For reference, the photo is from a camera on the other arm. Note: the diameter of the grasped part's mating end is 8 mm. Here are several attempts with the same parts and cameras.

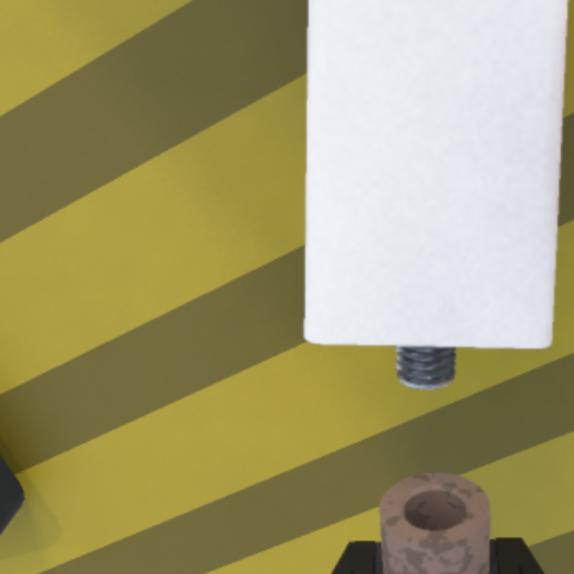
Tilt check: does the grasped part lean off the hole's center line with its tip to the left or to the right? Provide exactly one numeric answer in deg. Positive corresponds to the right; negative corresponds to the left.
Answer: -3

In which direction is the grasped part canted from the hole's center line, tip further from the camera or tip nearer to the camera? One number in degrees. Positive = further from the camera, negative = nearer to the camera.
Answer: -3

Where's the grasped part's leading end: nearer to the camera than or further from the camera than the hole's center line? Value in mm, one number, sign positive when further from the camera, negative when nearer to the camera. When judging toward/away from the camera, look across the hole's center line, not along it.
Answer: -1.2
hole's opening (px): [434, 506]
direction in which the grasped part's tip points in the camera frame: [-0.03, 0.88, 0.47]

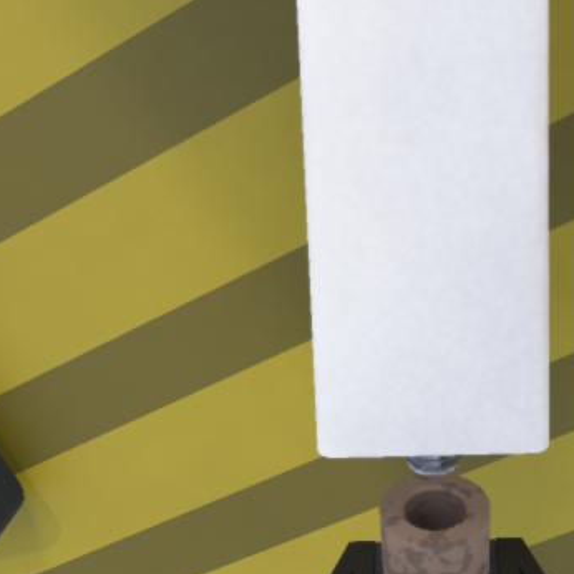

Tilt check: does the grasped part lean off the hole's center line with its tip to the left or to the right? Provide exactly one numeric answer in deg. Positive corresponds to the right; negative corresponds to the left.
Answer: 0

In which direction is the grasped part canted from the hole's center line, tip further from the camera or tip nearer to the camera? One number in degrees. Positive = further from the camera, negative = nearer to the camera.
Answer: 0

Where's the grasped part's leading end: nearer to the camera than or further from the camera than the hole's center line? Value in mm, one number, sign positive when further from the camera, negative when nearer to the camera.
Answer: -1.8
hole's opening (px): [434, 506]
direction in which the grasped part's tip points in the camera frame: [0.02, 0.86, 0.52]

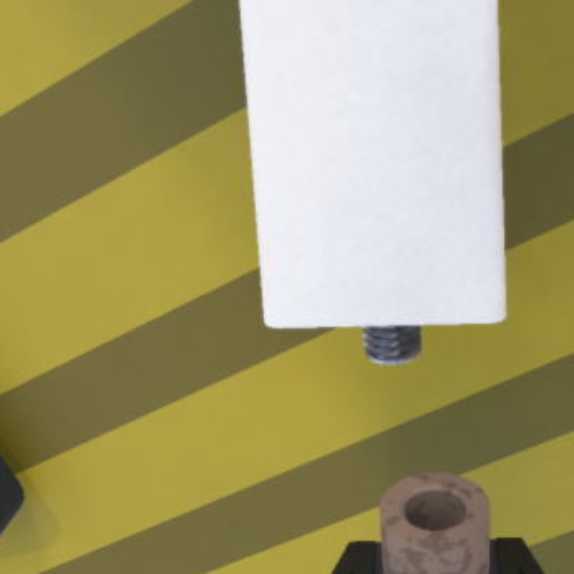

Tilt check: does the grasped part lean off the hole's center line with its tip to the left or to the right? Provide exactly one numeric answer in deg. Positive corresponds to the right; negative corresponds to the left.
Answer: 0

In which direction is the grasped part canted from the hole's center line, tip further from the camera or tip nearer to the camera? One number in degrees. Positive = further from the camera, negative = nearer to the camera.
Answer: 0

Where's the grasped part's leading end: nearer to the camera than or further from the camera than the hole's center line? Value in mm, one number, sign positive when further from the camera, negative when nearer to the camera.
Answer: 2.6
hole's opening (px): [434, 506]
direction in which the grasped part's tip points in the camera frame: [0.02, 0.86, 0.52]

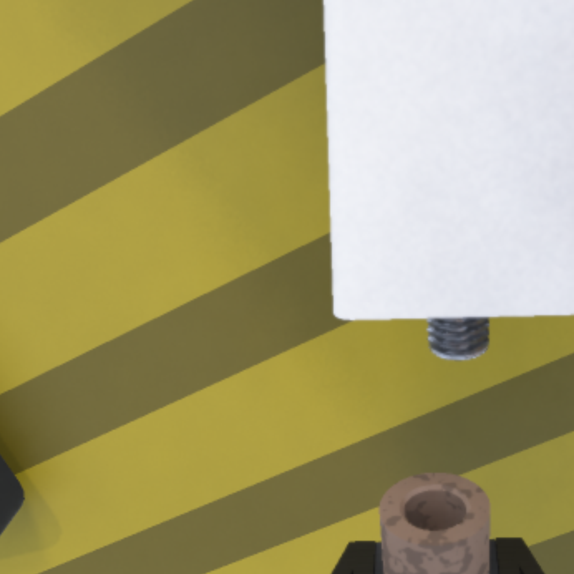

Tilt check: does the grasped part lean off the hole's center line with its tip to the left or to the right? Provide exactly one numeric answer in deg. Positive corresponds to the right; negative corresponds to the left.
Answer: 0

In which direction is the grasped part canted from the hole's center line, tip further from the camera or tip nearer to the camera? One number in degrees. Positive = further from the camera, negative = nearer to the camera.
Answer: 0

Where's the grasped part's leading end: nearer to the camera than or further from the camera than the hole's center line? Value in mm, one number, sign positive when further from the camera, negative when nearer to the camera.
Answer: -2.3
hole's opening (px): [434, 506]
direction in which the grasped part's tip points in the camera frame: [0.02, 0.86, 0.52]

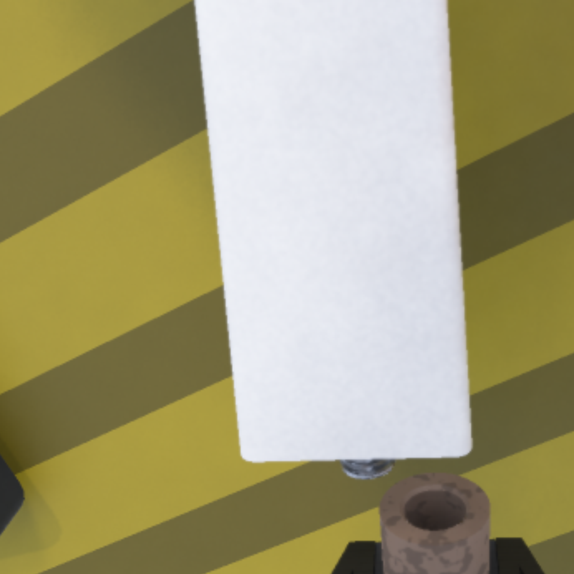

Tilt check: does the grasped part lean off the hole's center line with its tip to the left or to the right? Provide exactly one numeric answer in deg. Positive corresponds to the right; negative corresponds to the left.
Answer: 0

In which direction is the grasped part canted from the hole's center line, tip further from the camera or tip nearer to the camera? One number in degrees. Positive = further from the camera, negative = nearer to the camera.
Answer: 0

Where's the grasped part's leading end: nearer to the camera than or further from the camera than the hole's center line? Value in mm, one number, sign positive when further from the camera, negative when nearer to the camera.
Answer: -1.3
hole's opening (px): [434, 506]
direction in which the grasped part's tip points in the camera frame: [0.02, 0.86, 0.52]
